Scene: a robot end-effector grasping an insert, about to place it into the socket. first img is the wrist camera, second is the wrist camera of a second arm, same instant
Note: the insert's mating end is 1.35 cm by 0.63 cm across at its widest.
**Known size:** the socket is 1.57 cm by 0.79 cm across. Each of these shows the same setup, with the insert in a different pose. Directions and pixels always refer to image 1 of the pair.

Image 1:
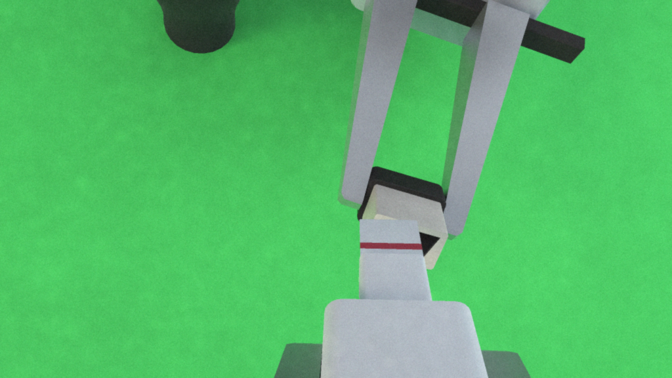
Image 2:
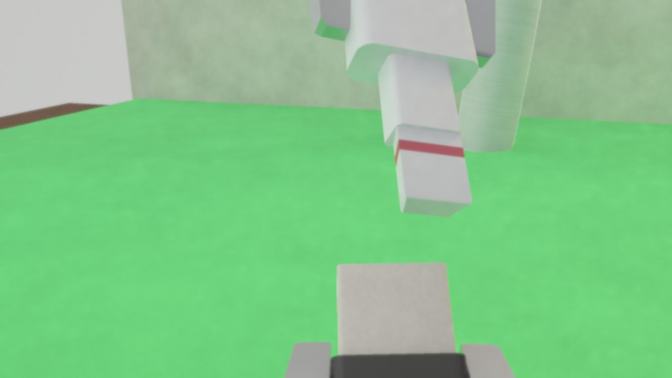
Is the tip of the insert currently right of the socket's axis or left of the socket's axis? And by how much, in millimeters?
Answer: left, 4.0 mm
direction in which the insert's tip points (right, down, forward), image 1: [0.02, -0.49, 0.87]
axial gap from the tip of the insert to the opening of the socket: 10.0 mm

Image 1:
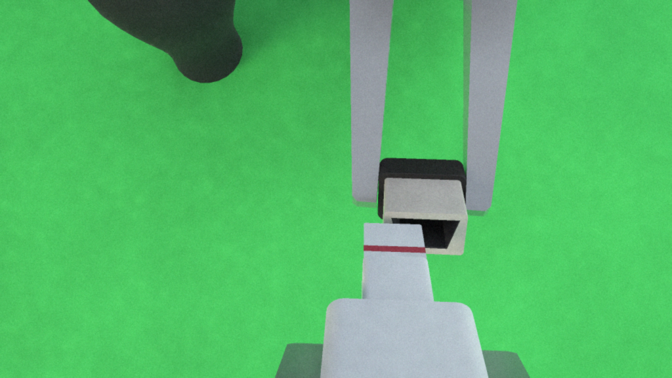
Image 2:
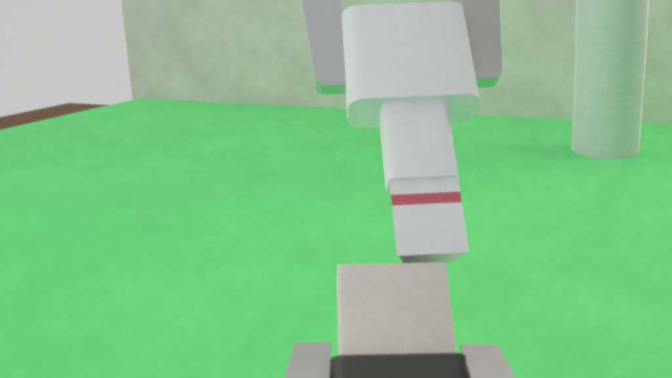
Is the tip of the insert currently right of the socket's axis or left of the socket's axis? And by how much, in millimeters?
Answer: left, 7.8 mm
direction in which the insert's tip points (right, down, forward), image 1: [0.04, -0.46, 0.89]
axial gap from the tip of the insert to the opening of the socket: 2.5 mm

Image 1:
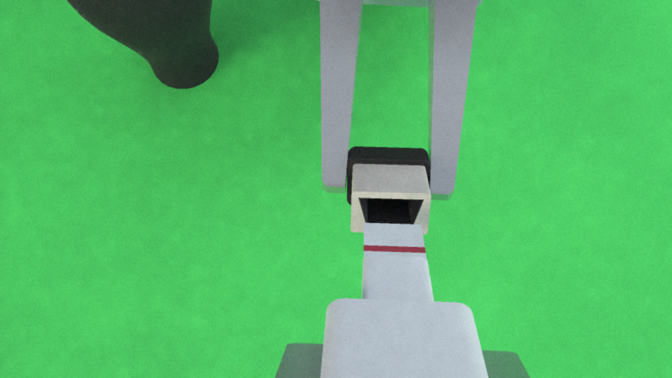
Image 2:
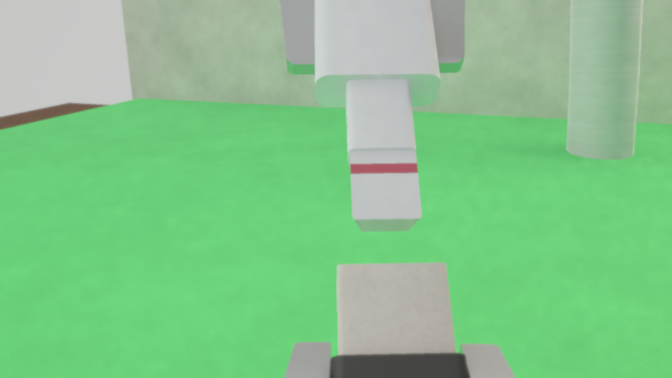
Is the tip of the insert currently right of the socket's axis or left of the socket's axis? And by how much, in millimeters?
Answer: 0.0 mm
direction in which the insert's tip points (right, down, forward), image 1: [0.04, -0.46, 0.89]
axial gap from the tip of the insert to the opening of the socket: 10.2 mm

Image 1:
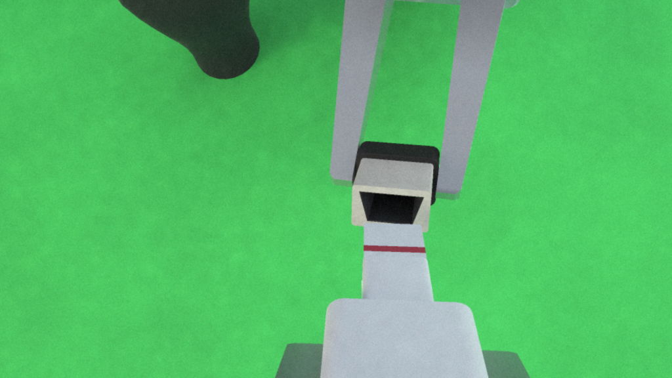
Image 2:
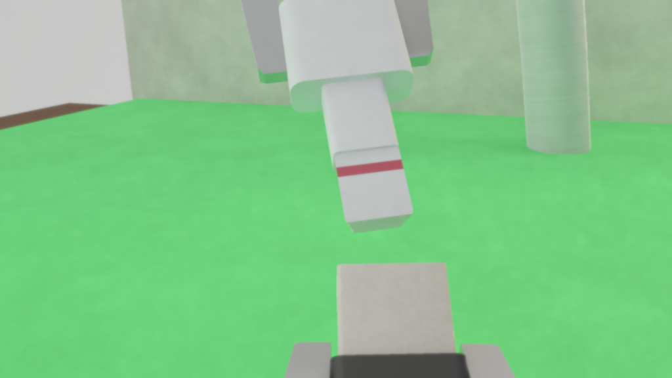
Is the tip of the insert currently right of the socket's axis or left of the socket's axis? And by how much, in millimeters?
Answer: right, 1.4 mm
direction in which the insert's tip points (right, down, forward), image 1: [0.04, -0.46, 0.89]
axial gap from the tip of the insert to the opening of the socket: 10.8 mm

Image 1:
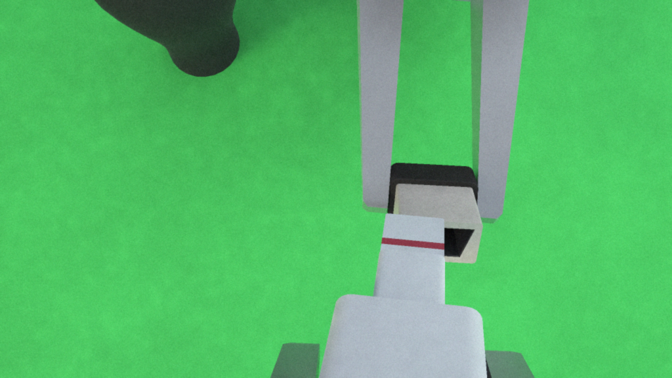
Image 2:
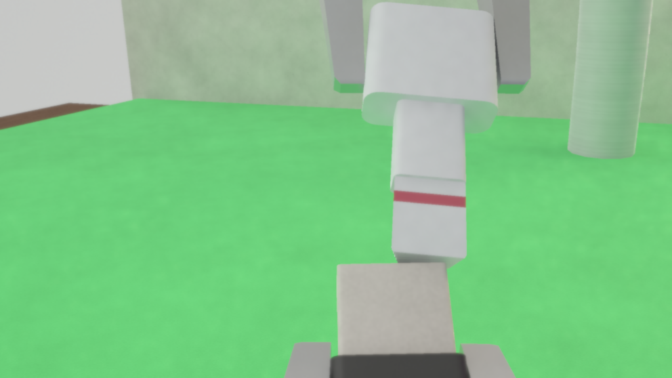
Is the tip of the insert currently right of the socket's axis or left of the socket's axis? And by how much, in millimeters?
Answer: left, 5.2 mm
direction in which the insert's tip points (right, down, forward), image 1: [0.15, -0.51, 0.85]
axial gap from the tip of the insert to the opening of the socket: 0.8 mm

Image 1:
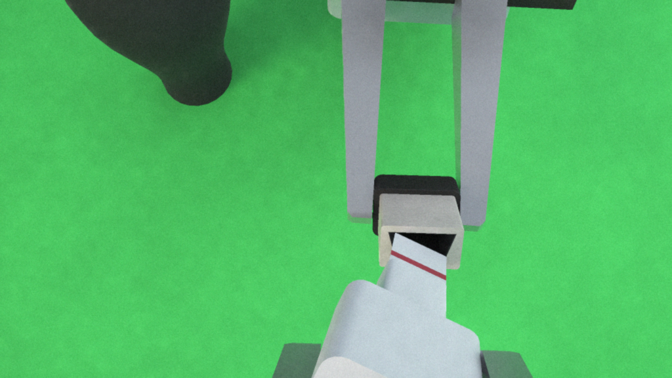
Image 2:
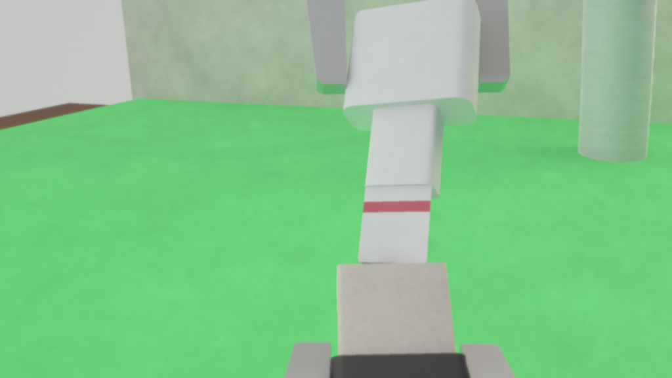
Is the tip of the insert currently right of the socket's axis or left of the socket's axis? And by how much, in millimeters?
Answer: left, 1.6 mm
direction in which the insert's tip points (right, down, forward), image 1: [0.18, -0.33, 0.93]
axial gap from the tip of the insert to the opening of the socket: 1.8 mm
